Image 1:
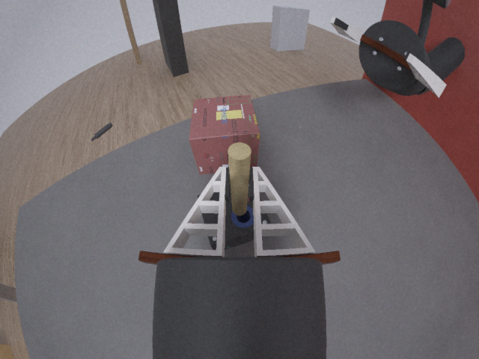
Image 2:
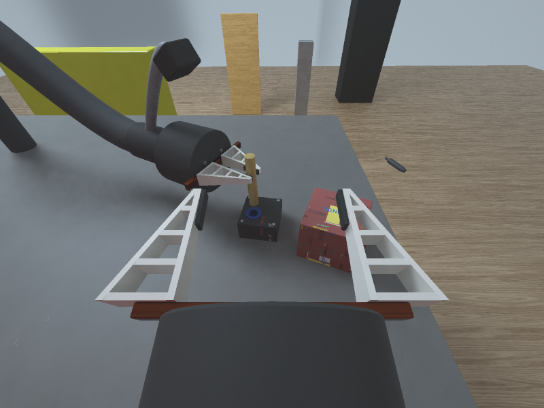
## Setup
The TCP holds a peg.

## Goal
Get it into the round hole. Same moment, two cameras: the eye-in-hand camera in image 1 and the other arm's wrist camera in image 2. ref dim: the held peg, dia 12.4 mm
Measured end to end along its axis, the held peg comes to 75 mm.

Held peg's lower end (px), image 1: [239, 209]
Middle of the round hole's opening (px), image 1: [243, 216]
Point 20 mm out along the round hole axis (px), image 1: [243, 207]
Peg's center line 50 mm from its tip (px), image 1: [239, 177]
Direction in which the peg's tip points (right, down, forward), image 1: [0.00, 0.54, 0.84]
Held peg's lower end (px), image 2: [253, 203]
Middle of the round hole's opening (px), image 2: [253, 212]
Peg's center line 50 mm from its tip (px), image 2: [251, 173]
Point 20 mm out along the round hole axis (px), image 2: [252, 202]
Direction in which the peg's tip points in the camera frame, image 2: [0.01, 0.72, 0.69]
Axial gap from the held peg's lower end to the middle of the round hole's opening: 16 mm
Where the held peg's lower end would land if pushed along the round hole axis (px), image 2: [254, 211]
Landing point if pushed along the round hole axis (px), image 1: [239, 215]
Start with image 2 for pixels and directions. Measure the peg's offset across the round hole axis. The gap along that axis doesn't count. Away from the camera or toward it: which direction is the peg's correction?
Toward the camera.
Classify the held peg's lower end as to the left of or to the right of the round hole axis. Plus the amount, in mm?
Right, 2 mm
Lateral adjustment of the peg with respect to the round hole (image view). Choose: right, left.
Left
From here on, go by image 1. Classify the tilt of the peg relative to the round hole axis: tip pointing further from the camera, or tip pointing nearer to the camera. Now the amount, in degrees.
0.0 deg
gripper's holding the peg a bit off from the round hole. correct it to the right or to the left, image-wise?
to the right
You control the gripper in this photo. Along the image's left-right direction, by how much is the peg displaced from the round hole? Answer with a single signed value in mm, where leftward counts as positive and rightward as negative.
+4 mm
